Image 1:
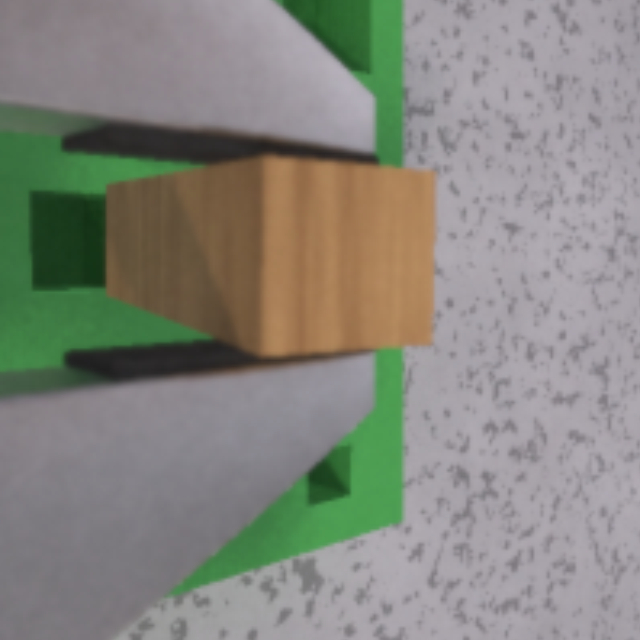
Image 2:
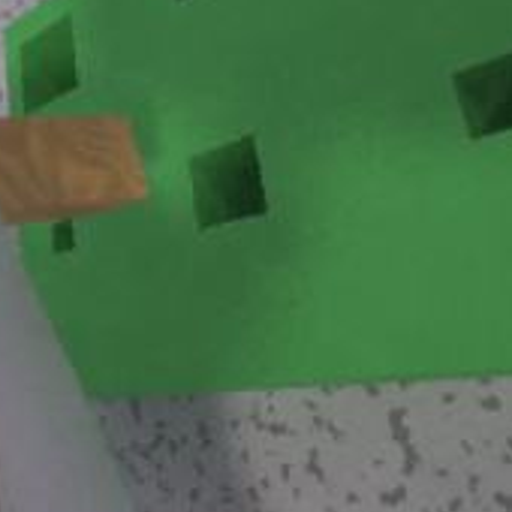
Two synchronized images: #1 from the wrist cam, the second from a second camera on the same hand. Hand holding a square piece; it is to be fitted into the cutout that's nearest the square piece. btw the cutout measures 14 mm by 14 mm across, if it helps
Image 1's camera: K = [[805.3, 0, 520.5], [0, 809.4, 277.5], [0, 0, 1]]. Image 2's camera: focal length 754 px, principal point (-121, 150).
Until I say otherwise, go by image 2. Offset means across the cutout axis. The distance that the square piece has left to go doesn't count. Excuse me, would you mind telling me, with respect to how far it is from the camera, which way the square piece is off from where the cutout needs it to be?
Too near the camera

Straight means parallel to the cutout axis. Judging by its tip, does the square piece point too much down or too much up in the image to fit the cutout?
up

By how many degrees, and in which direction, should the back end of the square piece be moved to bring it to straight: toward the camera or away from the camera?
7°, away from the camera

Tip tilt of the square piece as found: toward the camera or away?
As found, the tip is tilted 7° away from the camera.

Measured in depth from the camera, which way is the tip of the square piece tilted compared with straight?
Away from the camera

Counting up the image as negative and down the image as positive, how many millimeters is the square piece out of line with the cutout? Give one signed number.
+1.3 mm
